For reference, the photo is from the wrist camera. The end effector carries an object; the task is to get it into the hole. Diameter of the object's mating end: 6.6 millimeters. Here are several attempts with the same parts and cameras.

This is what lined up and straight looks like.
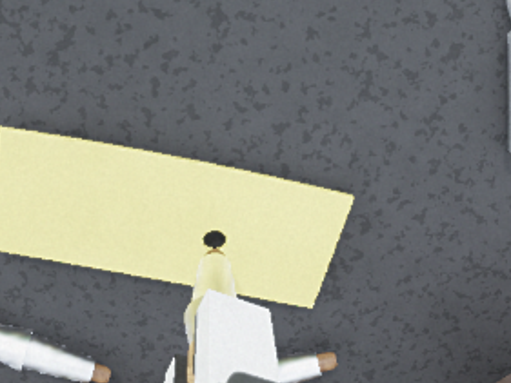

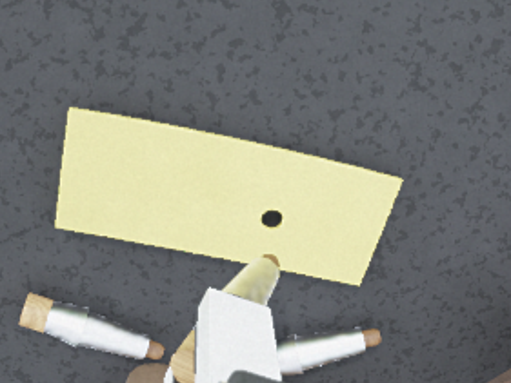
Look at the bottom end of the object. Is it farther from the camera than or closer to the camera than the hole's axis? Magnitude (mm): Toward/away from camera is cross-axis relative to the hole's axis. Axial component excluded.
0 mm
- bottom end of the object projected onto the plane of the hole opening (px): (265, 221)
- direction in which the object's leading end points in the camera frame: [0.40, -0.55, 0.73]

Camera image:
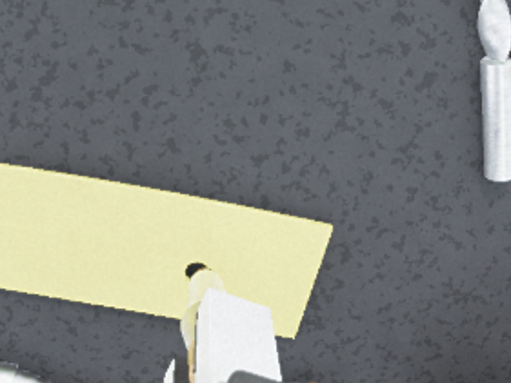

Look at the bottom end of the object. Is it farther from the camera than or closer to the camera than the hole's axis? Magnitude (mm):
closer, 3 mm
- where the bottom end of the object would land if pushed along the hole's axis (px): (204, 265)
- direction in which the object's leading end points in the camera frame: [-0.06, -0.49, 0.87]

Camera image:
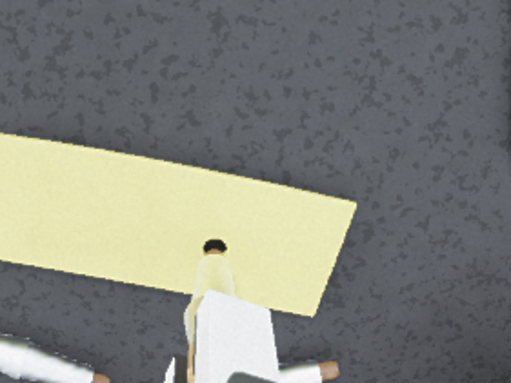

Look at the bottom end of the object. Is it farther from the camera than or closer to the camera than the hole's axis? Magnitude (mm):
0 mm
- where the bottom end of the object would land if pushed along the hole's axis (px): (213, 248)
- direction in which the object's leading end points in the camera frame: [0.00, -0.61, 0.79]
